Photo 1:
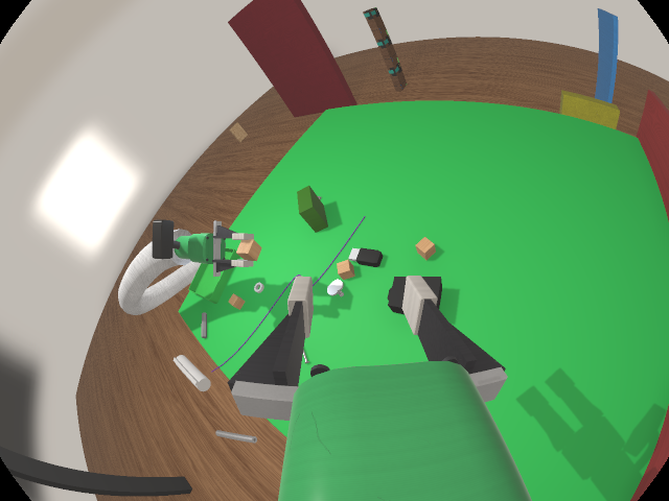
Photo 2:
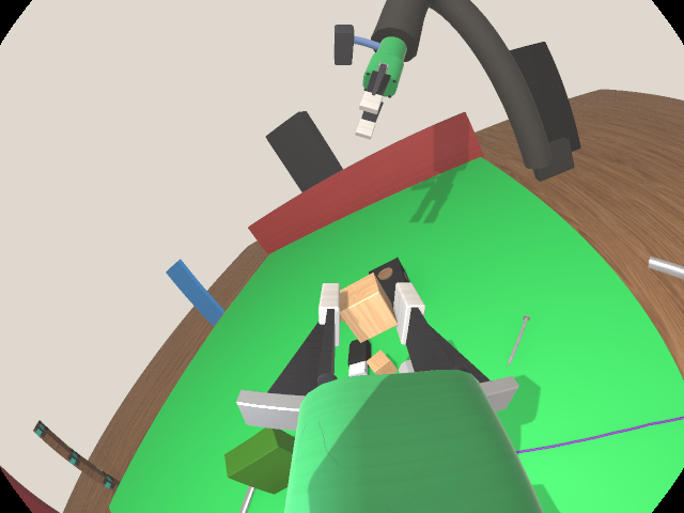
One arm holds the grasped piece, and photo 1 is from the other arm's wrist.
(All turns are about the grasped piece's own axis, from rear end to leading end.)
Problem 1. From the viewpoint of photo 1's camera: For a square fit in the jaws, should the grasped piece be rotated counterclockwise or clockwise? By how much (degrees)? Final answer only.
counterclockwise, 30.9°
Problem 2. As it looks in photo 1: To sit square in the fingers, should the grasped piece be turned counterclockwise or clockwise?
counterclockwise
